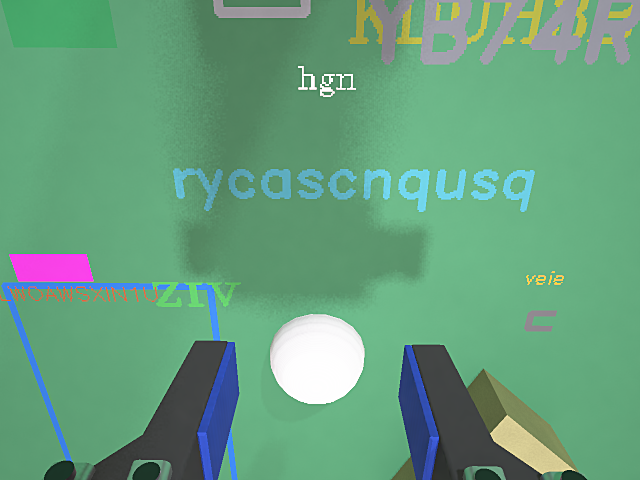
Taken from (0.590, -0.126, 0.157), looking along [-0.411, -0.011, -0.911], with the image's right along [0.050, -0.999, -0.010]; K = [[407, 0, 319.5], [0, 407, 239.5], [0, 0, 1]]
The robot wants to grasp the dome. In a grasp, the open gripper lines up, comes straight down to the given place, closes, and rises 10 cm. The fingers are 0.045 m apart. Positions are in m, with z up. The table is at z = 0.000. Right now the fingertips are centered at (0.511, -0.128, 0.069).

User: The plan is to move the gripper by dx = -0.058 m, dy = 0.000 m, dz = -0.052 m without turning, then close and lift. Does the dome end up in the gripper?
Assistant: No
